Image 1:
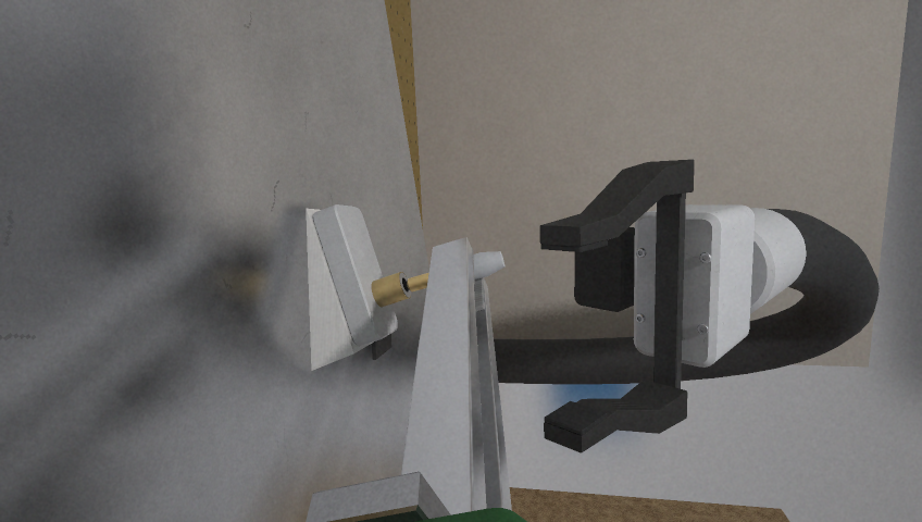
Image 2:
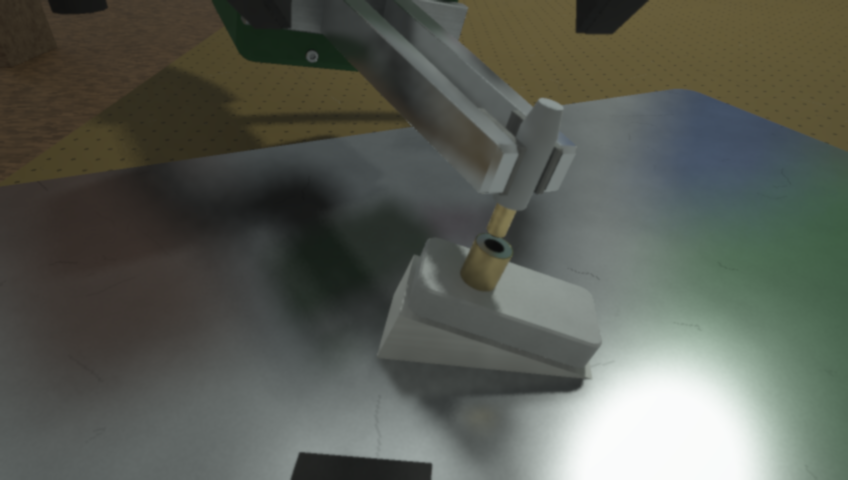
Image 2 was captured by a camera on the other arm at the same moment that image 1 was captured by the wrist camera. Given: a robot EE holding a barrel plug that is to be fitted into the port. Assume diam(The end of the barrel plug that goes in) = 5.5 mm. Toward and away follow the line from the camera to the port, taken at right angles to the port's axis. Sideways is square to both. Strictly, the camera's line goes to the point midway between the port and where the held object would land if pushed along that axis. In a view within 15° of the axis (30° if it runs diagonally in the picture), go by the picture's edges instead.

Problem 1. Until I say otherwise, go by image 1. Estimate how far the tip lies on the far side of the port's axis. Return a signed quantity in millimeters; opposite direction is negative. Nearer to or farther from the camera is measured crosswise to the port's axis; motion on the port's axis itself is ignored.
-2.7

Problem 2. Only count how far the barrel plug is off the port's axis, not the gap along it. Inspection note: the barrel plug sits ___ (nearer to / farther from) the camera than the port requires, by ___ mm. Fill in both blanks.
Nearer to, 2.7 mm

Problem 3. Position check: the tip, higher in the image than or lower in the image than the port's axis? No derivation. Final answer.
lower

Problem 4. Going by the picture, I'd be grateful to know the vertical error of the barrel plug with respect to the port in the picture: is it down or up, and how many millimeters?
Down, 0.7 mm

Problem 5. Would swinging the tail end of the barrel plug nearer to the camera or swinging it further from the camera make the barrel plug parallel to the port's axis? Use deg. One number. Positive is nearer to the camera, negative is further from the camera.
0

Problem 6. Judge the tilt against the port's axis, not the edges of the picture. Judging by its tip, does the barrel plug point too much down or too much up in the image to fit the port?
up

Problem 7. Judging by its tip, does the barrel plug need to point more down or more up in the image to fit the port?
down
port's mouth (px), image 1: [405, 284]
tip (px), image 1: [408, 285]
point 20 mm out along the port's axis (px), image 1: [452, 269]
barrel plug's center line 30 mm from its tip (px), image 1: [482, 264]
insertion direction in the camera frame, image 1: [-0.93, 0.31, 0.20]
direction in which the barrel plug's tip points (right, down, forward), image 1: [-0.94, 0.27, 0.20]
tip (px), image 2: [495, 233]
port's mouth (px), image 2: [494, 245]
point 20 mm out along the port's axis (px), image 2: [524, 184]
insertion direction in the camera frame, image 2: [-0.31, 0.76, 0.57]
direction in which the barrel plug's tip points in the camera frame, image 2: [-0.27, 0.77, 0.58]
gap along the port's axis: 2.1 mm
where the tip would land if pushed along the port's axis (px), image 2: [492, 239]
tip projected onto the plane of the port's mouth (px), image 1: [403, 287]
